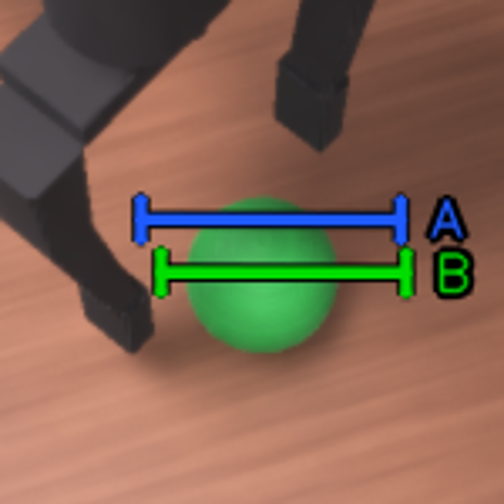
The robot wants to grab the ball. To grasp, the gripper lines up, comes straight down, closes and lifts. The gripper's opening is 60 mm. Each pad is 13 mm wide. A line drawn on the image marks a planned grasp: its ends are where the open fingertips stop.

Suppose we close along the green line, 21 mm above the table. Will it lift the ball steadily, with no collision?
Yes.
